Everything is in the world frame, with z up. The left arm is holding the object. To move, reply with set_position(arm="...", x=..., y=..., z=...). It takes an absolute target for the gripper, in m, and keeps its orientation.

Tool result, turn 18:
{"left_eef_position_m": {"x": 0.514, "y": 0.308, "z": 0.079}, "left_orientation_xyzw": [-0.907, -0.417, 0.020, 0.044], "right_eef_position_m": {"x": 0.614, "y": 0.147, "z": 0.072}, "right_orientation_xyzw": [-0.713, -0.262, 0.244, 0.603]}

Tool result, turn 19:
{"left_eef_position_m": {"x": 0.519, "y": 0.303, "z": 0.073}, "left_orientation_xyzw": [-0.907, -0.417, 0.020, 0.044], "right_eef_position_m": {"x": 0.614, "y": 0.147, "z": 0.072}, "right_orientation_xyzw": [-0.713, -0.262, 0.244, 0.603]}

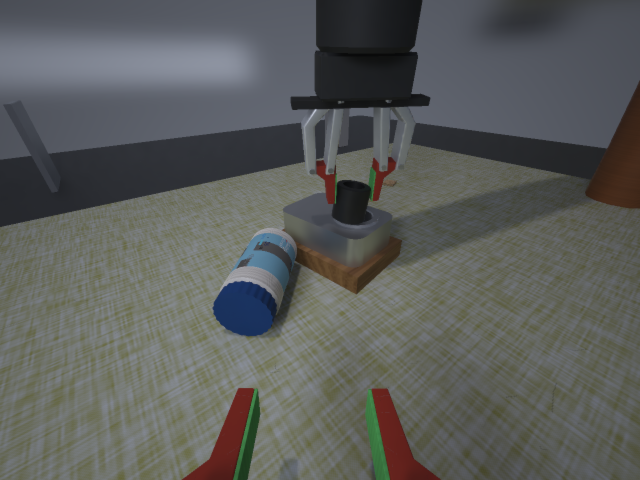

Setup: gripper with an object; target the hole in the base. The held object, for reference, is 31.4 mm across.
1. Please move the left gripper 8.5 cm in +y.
set_position(arm="left", x=0.519, y=0.388, z=0.073)
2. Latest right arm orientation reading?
[-0.713, -0.262, 0.244, 0.603]
